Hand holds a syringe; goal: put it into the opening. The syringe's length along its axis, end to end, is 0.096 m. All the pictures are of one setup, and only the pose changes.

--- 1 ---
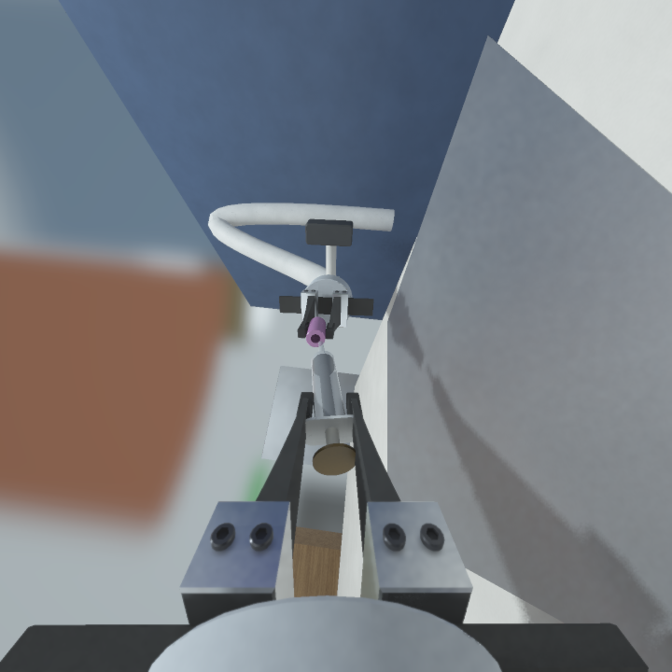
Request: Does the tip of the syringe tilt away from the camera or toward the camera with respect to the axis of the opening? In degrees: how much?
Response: toward, 7.0 degrees

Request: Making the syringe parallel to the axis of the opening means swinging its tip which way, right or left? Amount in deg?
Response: right, 6.9 degrees

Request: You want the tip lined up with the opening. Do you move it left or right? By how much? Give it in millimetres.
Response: left, 4 mm

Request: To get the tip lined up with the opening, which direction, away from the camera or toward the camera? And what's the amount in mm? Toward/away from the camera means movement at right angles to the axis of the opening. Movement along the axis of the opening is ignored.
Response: away, 1 mm

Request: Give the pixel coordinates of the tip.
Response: (320, 343)

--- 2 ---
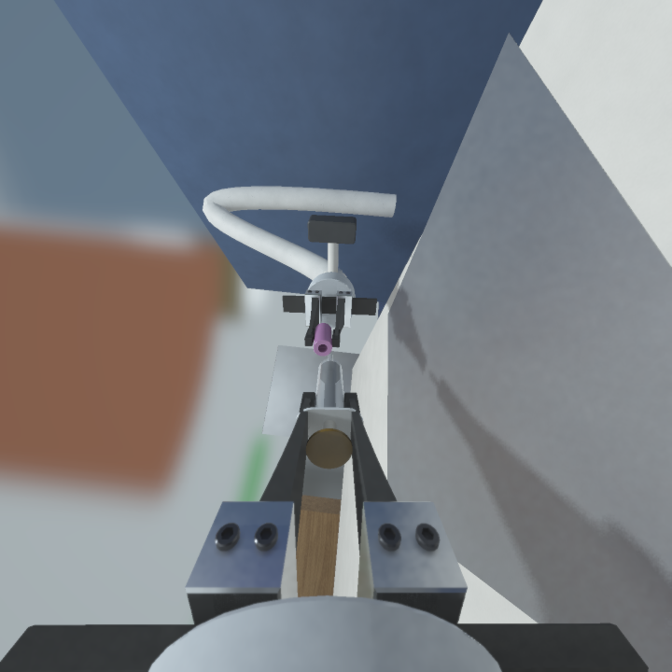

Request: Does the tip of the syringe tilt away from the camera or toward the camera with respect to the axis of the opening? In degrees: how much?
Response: away, 7.9 degrees

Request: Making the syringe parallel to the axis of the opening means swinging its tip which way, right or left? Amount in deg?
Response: left, 1.0 degrees

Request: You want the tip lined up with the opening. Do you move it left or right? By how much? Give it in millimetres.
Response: left, 6 mm

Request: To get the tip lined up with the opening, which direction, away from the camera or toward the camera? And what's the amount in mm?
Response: 0 mm

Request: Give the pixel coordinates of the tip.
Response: (330, 355)
